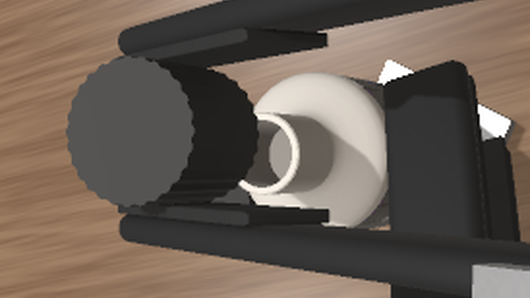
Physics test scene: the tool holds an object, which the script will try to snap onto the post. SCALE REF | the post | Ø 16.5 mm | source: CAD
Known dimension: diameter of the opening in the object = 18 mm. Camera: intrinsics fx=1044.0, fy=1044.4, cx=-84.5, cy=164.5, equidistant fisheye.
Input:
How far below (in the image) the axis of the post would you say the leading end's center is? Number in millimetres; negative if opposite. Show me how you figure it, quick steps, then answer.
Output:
Leading end at (198, 135), post at (261, 153)
Gap along the axis ≈ 40.9 mm
Pushed straight on, it lands at (298, 139)
Its miss has a component of 15.4 px toward the top of the picture
Scale that way ≈ 5.08 px/mm
Offset = 15.4 / 5.08 = 3.0 mm
Answer: -3.0

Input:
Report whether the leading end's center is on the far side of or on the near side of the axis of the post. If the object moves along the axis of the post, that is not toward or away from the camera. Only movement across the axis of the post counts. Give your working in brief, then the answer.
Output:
Leading end at (198, 135), post at (261, 153)
Gap along the axis ≈ 40.9 mm
Pushed straight on, it lands at (298, 139)
Its miss has a component of 36.6 px to the near side
Scale that way ≈ 4.53 px/mm
Offset = 36.6 / 4.53 = 8.1 mm
Answer: Near side
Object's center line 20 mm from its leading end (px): (136, 131)
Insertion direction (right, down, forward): [0.70, 0.00, 0.71]
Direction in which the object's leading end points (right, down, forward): [0.68, 0.00, 0.73]
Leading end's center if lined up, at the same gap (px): (156, 152)
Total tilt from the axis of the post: 2°
